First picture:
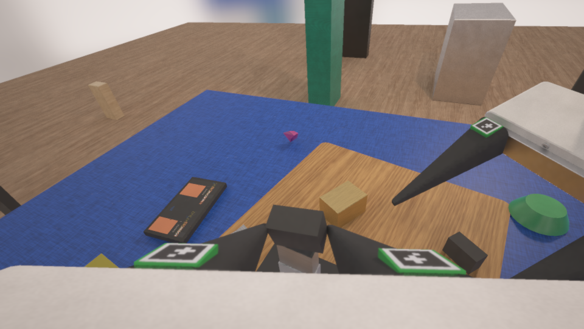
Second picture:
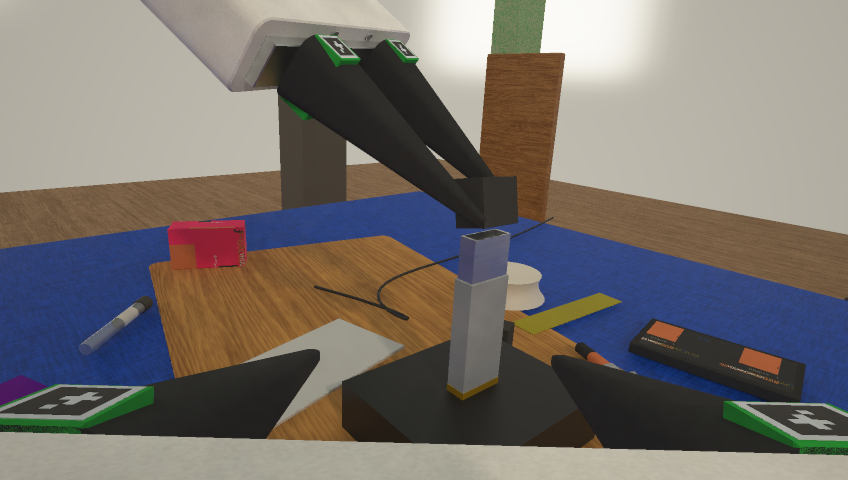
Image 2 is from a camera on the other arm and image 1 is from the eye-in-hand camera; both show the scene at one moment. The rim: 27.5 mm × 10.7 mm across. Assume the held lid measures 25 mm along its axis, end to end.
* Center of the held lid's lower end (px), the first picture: (301, 237)
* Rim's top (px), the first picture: (297, 244)
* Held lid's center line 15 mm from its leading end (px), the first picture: (297, 227)
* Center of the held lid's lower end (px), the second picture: (488, 225)
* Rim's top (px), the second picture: (486, 234)
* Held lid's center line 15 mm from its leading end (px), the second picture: (487, 196)
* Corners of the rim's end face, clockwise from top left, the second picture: (460, 235), (495, 228), (510, 233), (475, 241)
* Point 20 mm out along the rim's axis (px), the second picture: (489, 197)
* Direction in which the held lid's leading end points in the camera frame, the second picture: [0.05, 0.99, 0.10]
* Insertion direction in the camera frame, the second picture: [-0.05, 0.96, 0.29]
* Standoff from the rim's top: 5.9 mm
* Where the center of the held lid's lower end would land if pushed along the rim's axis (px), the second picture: (487, 236)
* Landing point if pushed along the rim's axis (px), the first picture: (302, 242)
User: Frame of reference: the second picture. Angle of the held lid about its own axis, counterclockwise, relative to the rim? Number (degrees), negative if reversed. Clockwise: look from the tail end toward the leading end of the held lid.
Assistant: +10
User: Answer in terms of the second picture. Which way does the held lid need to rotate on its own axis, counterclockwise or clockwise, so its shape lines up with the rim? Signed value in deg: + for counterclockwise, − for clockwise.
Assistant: -10
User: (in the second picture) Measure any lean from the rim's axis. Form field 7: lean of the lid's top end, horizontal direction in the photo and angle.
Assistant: Left, 7°
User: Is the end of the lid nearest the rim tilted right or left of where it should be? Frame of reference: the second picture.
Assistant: right
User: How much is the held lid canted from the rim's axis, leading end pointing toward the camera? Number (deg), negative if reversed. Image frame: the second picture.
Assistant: +10
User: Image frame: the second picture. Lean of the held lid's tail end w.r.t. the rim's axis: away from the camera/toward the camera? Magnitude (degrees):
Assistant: Away, 10 deg
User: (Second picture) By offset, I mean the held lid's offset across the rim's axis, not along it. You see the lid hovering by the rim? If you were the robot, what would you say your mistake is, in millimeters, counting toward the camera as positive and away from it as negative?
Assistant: +3.7 mm
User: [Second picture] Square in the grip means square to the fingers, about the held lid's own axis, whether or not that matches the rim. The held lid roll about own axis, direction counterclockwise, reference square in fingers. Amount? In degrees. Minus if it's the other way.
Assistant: -14
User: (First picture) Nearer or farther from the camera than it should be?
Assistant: farther
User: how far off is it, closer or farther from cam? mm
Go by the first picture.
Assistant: farther, 1.2 mm
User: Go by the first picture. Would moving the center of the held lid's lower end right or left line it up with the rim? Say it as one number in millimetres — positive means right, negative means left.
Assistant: -3.6
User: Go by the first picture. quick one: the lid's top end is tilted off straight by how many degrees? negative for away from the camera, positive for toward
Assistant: +9°
